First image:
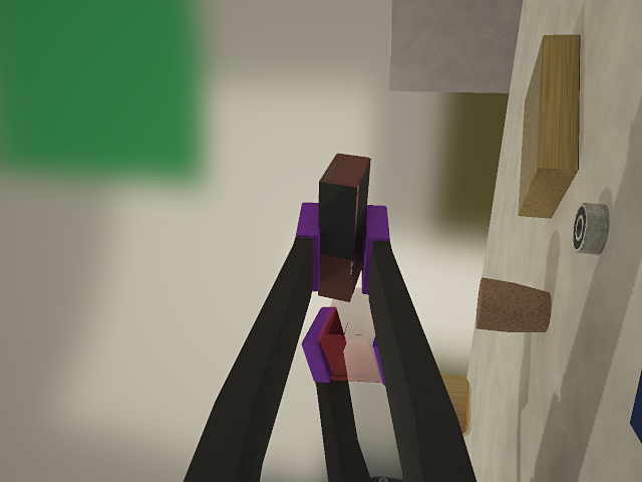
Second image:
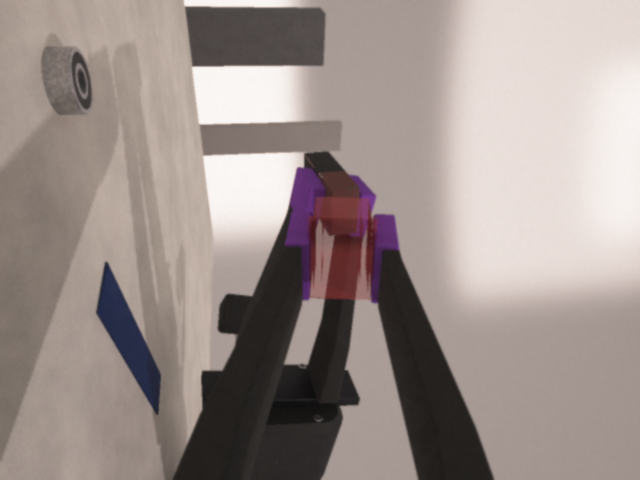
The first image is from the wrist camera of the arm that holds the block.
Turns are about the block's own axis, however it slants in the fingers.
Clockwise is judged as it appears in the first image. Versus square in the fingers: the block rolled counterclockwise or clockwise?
clockwise
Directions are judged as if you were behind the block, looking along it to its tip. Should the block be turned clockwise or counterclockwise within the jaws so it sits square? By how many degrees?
counterclockwise, 13 degrees
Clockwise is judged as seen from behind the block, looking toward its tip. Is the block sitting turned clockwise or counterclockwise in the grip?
clockwise
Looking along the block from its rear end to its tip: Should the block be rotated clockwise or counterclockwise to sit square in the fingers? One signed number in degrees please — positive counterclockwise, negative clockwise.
13
